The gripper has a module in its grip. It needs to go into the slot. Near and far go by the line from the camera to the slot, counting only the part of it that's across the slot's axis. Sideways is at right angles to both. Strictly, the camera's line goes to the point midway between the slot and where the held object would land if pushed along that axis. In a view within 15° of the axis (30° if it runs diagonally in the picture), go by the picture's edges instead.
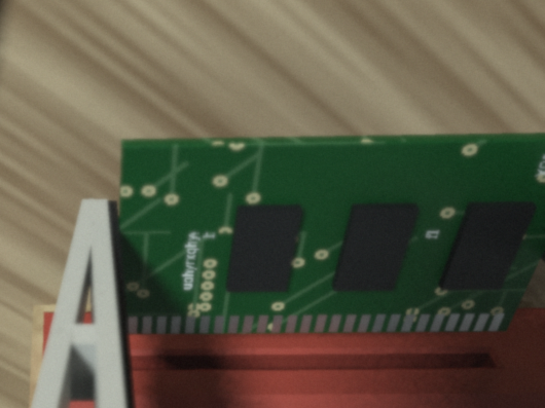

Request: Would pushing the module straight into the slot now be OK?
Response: Yes. It's lined up and straight, so slide it straight in.
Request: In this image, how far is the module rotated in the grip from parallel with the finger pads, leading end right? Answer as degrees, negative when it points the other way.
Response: 1
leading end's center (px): (308, 329)
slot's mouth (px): (303, 358)
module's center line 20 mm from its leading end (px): (333, 226)
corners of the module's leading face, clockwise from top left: (121, 325), (495, 322), (500, 332), (122, 335)
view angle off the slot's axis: 39°
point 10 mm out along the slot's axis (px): (314, 313)
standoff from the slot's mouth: 6.8 mm
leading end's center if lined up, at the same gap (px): (310, 328)
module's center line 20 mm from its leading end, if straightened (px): (333, 226)
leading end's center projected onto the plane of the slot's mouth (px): (301, 359)
